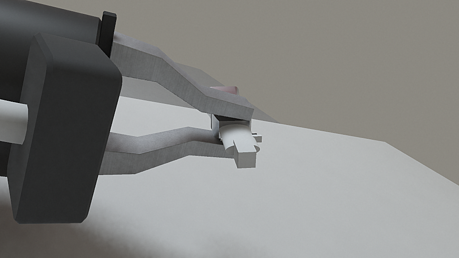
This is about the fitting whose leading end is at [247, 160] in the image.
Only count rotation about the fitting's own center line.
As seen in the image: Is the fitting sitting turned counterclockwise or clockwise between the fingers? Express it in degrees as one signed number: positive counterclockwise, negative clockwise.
15
